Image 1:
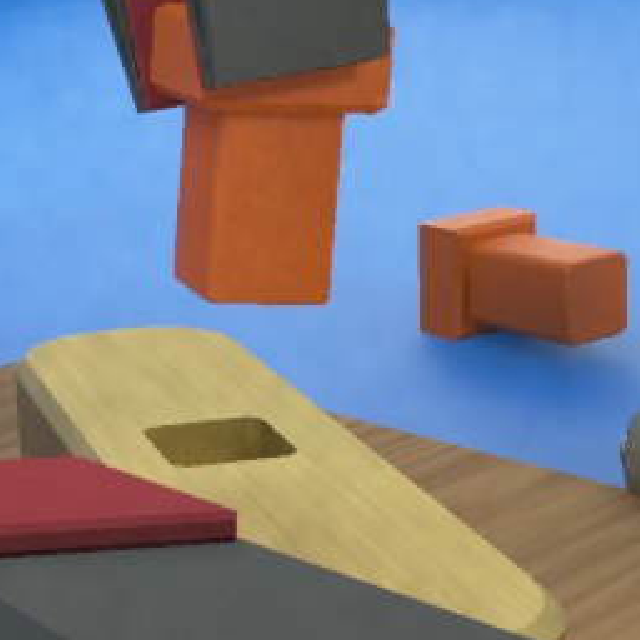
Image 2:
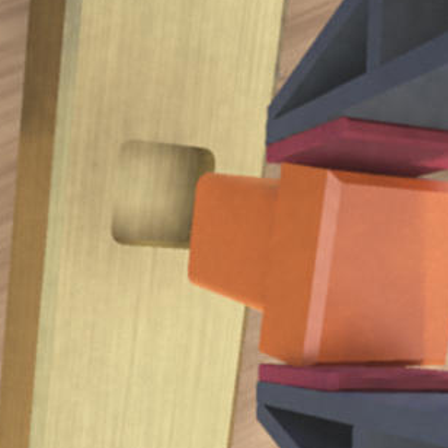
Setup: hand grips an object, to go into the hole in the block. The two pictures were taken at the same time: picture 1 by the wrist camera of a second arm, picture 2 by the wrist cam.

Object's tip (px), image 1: (249, 290)
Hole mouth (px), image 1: (218, 440)
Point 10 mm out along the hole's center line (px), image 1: (214, 351)
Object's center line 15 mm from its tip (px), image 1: (259, 149)
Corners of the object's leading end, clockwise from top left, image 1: (168, 276), (288, 278), (334, 306), (206, 304)
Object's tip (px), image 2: (238, 231)
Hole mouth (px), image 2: (164, 196)
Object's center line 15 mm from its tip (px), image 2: (310, 252)
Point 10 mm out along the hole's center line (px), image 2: (192, 205)
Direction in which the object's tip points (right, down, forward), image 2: [-0.55, -0.24, 0.80]
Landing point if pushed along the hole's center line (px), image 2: (185, 213)
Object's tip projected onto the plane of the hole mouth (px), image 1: (255, 443)
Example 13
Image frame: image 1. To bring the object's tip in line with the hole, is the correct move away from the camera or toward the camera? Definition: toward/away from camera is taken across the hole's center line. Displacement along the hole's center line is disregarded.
Away
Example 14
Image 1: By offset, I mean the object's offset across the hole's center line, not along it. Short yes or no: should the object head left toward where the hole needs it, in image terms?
Yes
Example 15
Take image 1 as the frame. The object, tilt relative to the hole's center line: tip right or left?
Left
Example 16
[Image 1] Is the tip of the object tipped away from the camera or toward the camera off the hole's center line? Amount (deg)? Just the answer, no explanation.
2.4 degrees toward
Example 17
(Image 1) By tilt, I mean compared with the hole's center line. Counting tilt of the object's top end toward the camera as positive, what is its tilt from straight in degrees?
-2.4°
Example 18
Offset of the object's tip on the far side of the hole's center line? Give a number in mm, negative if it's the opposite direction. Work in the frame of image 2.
4
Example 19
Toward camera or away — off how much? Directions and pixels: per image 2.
4 mm away from the camera.
